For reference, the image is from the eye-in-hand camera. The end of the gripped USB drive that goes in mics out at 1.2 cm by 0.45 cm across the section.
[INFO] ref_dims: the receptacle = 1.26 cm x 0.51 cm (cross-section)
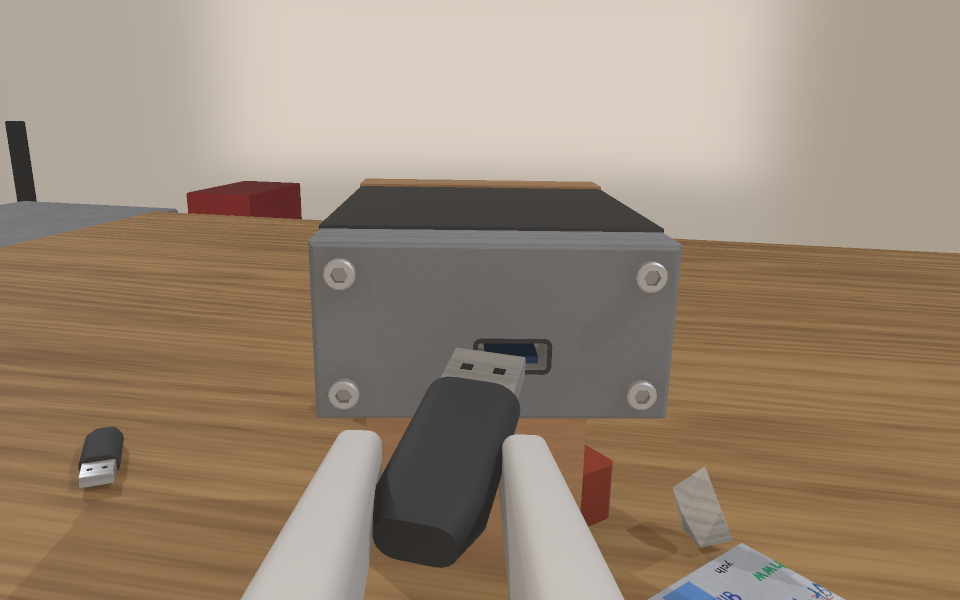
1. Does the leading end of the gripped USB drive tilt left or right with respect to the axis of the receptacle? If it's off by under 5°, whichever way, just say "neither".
right
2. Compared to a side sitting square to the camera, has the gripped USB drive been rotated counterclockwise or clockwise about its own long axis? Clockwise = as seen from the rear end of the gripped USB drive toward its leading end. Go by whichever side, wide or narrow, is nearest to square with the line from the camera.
counterclockwise
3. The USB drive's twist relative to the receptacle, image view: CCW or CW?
CW
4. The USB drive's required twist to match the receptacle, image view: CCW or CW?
CCW
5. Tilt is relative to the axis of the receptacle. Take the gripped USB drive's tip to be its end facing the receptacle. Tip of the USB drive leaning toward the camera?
Yes
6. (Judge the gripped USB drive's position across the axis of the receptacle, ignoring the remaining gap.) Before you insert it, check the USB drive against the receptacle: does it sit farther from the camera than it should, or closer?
Closer
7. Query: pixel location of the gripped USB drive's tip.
(490,363)
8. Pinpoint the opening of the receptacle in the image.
(512,356)
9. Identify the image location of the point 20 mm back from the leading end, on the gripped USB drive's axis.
(460,433)
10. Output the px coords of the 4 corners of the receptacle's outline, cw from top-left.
(477,343), (547,343), (546,370), (477,369)
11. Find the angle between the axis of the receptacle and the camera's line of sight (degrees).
21
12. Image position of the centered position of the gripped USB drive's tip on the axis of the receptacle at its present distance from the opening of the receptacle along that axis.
(516,375)
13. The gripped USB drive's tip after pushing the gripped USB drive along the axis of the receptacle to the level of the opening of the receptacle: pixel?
(487,345)
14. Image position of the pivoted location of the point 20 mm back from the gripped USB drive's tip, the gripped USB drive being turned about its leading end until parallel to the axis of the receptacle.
(496,413)
